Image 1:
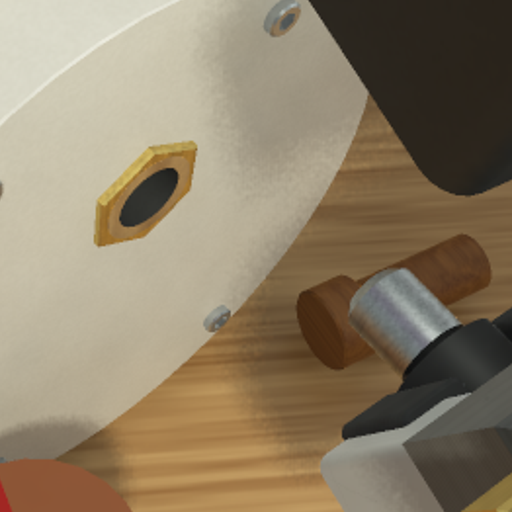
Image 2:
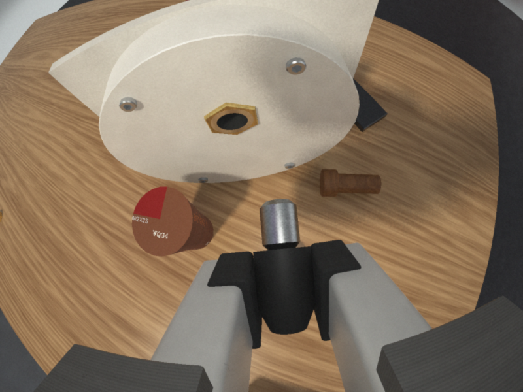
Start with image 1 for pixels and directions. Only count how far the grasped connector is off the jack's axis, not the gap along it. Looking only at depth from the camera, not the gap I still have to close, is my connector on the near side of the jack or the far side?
It's on the far side.

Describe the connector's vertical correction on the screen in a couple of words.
Move it down

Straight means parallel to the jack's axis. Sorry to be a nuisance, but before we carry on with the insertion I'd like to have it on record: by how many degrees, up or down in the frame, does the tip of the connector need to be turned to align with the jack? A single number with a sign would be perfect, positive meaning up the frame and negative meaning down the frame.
-3°
